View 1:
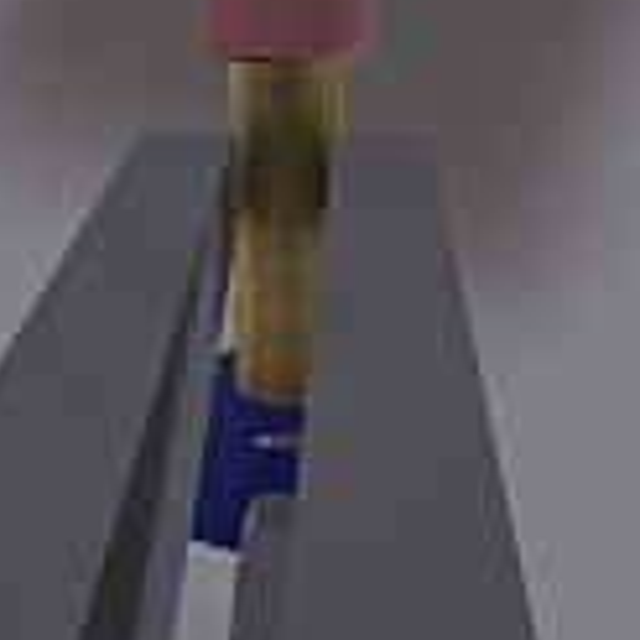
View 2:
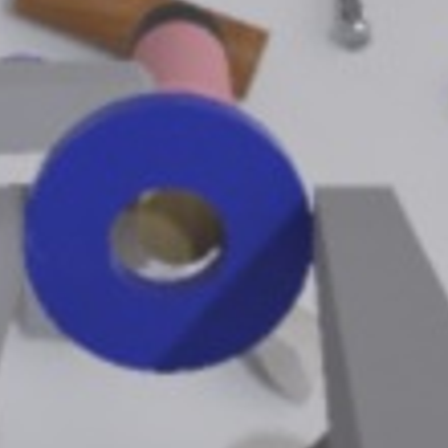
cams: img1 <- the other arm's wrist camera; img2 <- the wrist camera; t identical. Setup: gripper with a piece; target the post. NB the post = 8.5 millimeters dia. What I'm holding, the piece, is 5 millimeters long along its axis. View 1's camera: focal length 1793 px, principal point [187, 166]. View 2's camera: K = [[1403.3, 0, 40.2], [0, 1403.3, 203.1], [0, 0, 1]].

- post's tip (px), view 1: [289, 382]
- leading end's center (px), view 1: [300, 414]
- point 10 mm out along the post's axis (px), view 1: [290, 498]
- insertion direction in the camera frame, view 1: [-0.02, -0.96, -0.28]
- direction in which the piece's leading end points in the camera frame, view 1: [-0.03, -0.94, -0.33]
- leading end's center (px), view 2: [165, 226]
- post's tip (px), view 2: [180, 226]
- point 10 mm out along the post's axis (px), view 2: [180, 268]
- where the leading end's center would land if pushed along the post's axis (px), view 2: [166, 218]
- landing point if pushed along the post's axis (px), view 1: [299, 390]
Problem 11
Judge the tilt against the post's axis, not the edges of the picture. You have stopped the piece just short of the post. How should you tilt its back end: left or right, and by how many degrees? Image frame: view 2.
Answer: Left, 3°
